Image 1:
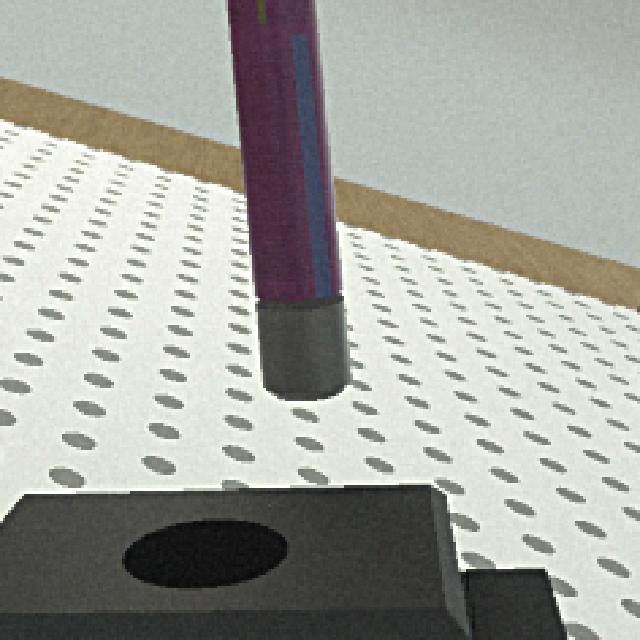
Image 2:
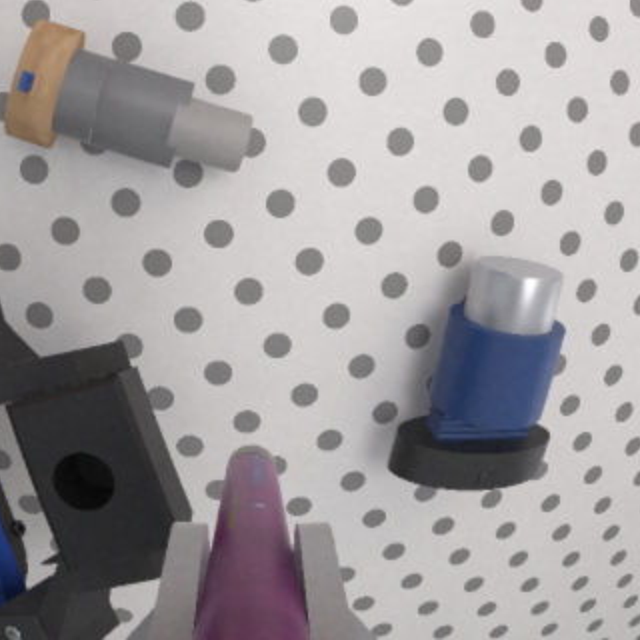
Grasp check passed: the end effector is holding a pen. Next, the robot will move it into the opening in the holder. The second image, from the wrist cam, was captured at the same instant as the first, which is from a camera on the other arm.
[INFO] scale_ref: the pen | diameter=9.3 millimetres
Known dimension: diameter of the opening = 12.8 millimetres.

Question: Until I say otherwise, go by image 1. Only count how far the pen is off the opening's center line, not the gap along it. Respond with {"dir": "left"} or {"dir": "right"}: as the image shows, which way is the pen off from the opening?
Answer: {"dir": "right"}
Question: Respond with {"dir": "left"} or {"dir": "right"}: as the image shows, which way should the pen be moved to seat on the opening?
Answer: {"dir": "left"}
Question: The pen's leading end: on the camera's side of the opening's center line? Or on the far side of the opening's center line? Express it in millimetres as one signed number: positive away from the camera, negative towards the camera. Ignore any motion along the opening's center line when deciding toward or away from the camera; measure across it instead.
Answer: +32.1
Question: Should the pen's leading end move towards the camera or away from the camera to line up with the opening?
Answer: Towards
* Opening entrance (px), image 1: (205, 551)
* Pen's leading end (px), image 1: (308, 390)
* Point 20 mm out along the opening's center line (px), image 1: (186, 289)
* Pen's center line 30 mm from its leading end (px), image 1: (280, 100)
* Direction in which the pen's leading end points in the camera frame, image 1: [0.09, 1.00, -0.01]
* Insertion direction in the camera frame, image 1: [0.07, 1.00, -0.02]
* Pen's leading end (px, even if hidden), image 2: (251, 466)
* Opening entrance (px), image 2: (83, 482)
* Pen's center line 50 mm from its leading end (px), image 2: (251, 541)
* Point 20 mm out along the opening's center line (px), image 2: (58, 506)
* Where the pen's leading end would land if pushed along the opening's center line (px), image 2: (251, 463)
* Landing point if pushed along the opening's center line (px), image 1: (310, 416)
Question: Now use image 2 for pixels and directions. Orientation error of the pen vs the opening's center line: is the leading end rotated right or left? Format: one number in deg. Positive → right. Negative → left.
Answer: +1
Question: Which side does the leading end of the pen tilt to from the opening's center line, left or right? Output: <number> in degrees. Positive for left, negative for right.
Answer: -1
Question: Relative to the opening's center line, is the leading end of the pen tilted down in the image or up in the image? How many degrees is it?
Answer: Down, 1°
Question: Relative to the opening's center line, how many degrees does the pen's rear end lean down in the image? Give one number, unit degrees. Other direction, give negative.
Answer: -1
